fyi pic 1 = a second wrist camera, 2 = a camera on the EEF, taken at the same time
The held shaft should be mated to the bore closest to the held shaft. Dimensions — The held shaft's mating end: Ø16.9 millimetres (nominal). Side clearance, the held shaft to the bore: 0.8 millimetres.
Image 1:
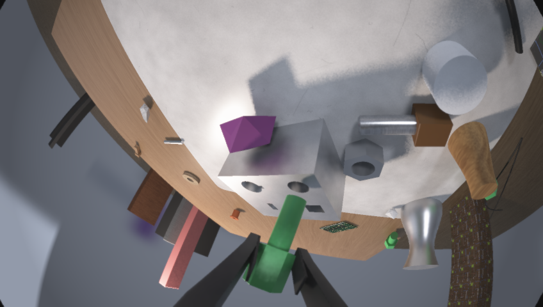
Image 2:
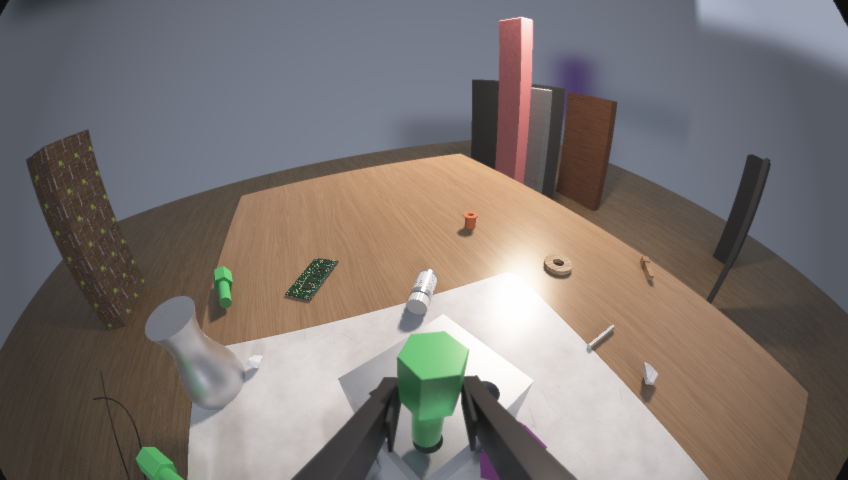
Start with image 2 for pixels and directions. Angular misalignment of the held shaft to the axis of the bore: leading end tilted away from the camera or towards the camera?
towards

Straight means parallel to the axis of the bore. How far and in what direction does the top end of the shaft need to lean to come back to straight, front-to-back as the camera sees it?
6° toward the camera

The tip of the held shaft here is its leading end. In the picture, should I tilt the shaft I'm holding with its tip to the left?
No
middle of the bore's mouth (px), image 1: (298, 187)
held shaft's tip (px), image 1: (296, 199)
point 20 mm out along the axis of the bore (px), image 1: (292, 209)
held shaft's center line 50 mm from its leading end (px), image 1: (273, 259)
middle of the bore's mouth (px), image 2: (427, 440)
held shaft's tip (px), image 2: (426, 434)
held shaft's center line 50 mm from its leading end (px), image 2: (431, 385)
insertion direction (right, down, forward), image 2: [0.03, 0.85, 0.53]
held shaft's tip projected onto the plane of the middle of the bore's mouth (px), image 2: (426, 440)
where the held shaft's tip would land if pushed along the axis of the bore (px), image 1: (299, 187)

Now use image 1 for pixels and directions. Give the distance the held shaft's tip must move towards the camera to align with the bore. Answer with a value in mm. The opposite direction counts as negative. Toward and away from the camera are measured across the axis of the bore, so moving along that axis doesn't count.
-0.3

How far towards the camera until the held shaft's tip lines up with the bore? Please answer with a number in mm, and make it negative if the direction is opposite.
-0.3
